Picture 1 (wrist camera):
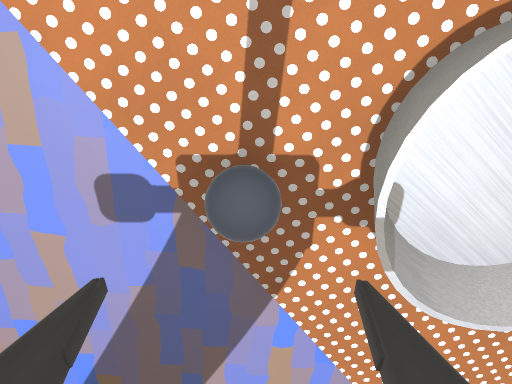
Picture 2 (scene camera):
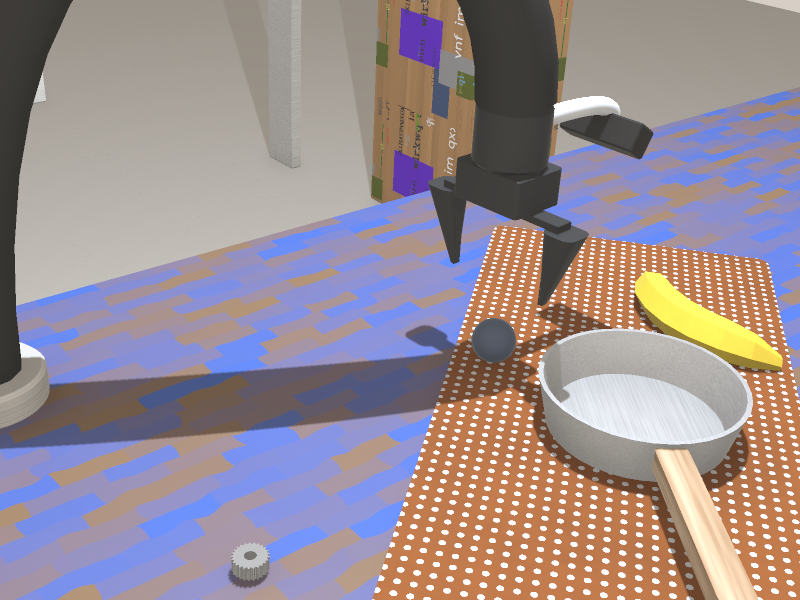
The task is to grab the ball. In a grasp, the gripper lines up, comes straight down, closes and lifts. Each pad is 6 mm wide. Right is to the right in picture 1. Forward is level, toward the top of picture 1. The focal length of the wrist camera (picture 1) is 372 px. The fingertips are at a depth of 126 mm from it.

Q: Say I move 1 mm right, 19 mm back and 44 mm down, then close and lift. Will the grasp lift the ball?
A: No.

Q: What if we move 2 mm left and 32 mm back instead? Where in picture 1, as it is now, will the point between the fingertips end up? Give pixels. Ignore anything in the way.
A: [226, 346]

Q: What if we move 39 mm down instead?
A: [237, 217]

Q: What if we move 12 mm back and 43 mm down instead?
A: [238, 233]

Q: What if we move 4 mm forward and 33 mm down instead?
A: [235, 218]
